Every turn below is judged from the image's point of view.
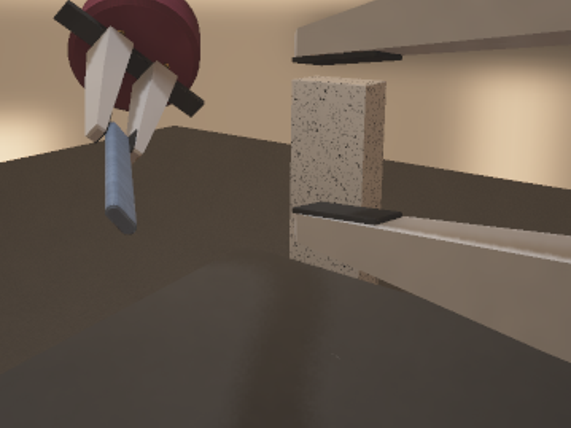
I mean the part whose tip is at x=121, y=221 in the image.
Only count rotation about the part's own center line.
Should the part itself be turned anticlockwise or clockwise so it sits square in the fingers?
Anticlockwise
